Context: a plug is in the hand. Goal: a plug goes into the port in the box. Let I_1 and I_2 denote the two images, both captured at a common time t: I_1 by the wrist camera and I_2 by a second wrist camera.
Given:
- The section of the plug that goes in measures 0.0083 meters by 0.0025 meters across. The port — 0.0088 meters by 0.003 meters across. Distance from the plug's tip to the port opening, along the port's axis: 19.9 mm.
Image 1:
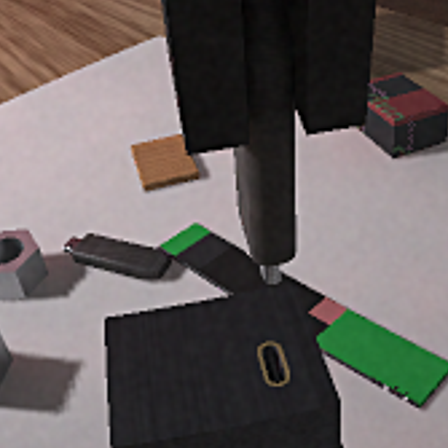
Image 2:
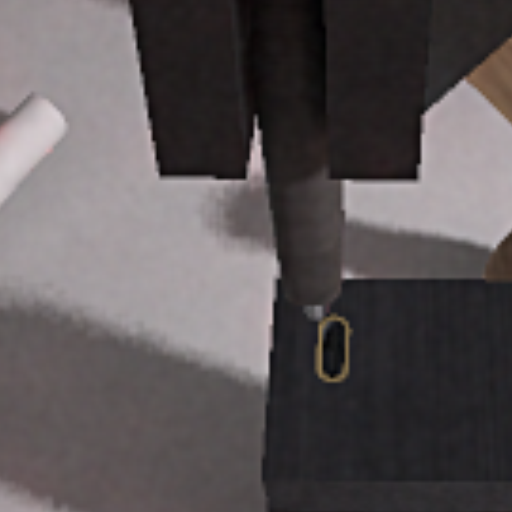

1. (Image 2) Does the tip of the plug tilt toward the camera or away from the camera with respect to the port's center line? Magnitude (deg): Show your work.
If it were straight, the plug would be seen about 31° from end-on
It's seen about 36° from end-on
Its back end leans 36 - 31 = 5° away from the camera, so its tip points toward the camera
=> 5° toward
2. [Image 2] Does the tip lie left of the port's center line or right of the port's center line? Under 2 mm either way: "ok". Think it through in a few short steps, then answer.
Tip at (317, 291), port at (333, 348)
Gap along the axis ≈ 19.9 mm
Pushed straight in, it lands at (323, 366)
Its miss has a component of 11.2 px left
Scale that way ≈ 7.4 px/mm
Offset = 11.2 / 7.4 = 1.5 mm
=> ok
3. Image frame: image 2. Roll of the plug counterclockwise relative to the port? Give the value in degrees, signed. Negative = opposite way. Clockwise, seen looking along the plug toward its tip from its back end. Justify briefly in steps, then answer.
Across its tip, its midline runs from (307, 291) to (328, 291)
Matched to the port, that would run from (307, 291) to (328, 291)
So it's rolled about 0°
=> 0
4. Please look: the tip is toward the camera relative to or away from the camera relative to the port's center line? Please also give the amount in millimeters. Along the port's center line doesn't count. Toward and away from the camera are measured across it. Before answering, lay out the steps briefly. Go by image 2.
Image 2: tip at (317, 291), port at (333, 348)
Image 1: tip at (267, 266), port at (273, 363)
Let g be the gap along the axis, d the offset away from image 2's camera, and s the offset to the right in image 2
s ≈ -1.5 mm
In image 2 it looks 6.7 mm out along the axis: 0.46 g + 0.89 d + 0.01 s = 6.7
In image 1 it looks 14.9 mm out along the axis: 0.64 g - 0.75 d - 0.17 s = 14.9
Solving: g = 19.8 mm, d = -2.7 mm
=> 2.7 mm toward
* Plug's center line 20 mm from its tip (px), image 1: (262, 161)
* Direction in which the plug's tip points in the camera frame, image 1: [0.00, 0.82, 0.57]
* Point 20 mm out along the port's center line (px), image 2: (329, 270)
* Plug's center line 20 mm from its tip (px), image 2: (306, 172)
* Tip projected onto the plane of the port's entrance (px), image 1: (276, 350)
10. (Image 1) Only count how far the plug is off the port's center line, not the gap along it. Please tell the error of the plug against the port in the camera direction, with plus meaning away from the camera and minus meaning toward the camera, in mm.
+2.9 mm
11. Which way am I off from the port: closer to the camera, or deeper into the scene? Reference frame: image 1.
Deeper into the scene.
